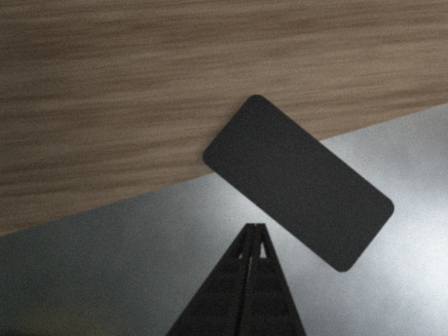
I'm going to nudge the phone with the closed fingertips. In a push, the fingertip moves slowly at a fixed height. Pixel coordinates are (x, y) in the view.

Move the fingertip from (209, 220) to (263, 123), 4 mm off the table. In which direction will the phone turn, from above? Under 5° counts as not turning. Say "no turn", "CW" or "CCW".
CW
